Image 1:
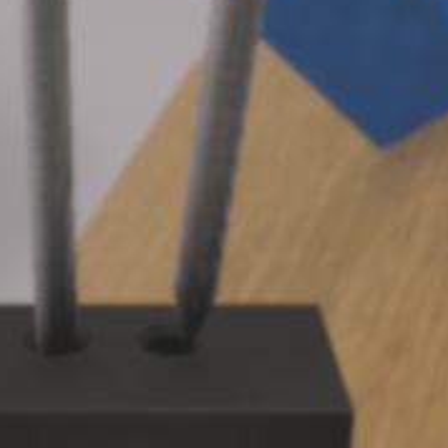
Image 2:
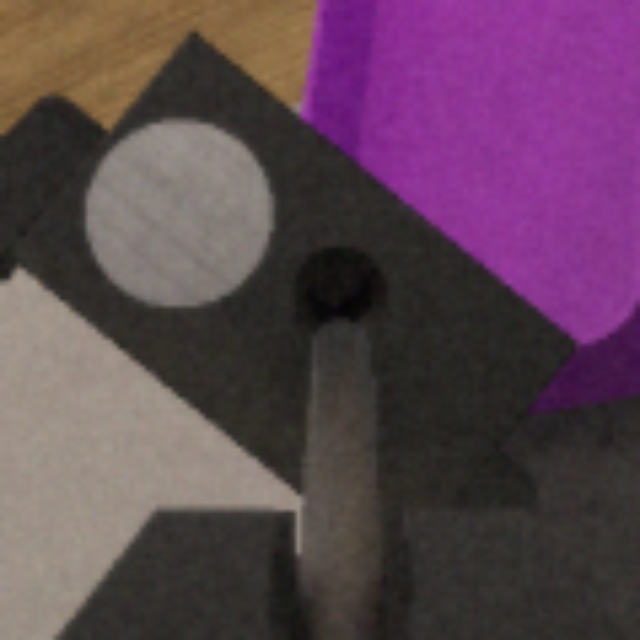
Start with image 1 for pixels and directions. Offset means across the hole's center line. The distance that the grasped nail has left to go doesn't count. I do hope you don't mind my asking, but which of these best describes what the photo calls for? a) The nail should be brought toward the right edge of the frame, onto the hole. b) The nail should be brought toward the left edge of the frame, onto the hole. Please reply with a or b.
b
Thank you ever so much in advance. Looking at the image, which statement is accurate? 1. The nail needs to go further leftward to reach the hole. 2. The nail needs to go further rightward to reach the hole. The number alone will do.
1
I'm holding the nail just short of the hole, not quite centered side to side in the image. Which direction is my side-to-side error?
Rightward.
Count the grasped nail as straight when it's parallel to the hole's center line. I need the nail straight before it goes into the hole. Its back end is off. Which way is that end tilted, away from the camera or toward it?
Toward the camera.
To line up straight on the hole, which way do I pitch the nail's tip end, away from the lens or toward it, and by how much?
Toward the lens, 8°
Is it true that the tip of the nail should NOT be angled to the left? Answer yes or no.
yes
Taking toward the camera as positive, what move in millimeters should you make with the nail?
-1.7 mm
